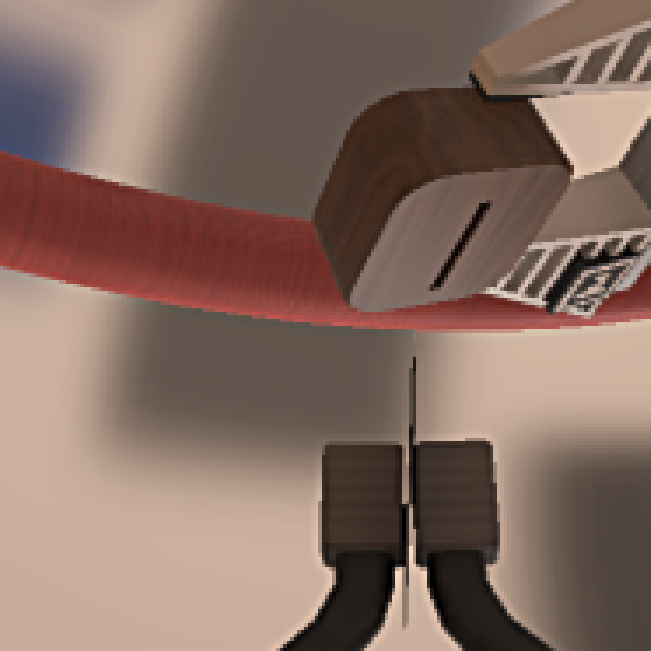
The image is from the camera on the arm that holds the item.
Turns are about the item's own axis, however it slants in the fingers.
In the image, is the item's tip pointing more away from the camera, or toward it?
Away
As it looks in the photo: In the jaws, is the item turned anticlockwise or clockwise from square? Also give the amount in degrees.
0°
